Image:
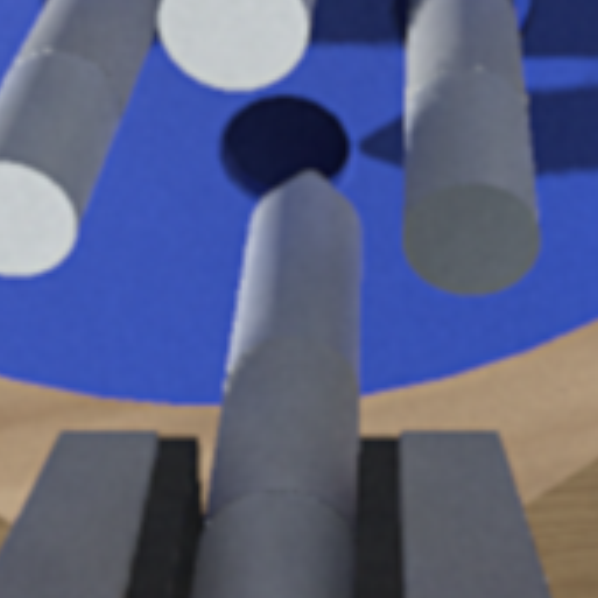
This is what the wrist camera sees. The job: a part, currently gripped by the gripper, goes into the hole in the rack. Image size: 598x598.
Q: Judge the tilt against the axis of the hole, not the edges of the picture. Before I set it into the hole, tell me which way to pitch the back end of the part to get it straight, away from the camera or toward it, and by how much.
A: Away from the camera by 6°

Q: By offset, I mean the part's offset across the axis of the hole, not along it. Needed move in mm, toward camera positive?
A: -1.0 mm

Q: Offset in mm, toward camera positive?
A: 1.0 mm

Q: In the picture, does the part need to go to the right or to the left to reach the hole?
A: It needs to go to the left.
